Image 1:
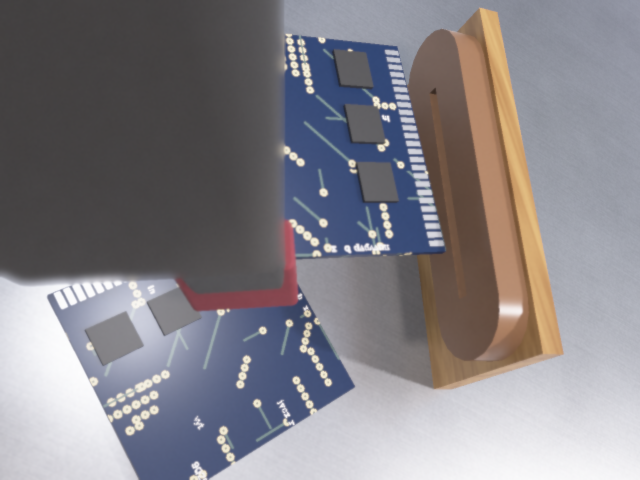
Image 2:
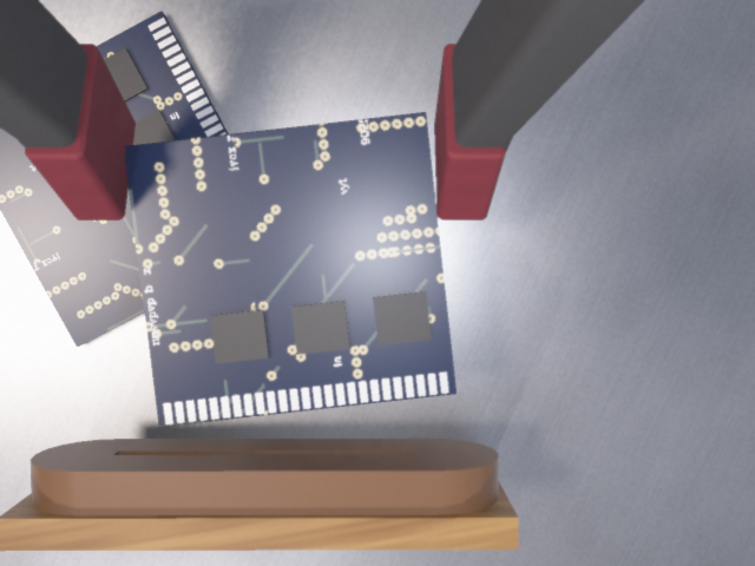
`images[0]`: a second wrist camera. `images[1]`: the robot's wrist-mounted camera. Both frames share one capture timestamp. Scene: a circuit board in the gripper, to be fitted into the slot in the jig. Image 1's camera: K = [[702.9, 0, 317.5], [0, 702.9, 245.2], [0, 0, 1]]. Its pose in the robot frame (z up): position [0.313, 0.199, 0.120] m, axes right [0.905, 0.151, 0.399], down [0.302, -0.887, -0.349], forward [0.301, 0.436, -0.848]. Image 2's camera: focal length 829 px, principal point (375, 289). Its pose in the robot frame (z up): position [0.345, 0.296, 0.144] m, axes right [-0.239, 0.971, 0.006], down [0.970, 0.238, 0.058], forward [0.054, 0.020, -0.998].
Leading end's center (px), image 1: (419, 145)
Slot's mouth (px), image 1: (446, 187)
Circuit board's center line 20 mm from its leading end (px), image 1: (341, 142)
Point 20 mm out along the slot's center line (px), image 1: (371, 177)
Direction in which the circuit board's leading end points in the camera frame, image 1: [0.90, -0.03, 0.43]
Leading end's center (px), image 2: (308, 409)
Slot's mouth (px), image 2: (264, 452)
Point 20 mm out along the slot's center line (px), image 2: (264, 341)
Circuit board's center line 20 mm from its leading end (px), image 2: (294, 295)
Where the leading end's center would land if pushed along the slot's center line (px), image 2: (308, 457)
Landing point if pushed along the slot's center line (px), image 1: (450, 150)
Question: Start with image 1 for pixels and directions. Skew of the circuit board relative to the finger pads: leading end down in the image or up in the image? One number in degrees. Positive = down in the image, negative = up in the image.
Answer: -6
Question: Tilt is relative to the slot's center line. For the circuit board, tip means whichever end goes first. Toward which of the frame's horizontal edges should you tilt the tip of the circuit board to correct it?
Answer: Toward the bottom edge
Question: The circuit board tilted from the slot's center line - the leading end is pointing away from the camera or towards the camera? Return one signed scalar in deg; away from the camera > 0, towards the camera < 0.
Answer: 3
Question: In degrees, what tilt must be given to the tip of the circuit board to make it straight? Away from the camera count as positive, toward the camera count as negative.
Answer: -3°
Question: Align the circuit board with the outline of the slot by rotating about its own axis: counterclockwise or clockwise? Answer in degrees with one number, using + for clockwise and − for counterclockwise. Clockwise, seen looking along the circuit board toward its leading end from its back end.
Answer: 0
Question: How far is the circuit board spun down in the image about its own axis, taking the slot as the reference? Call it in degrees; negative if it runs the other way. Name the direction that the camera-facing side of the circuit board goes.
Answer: 0
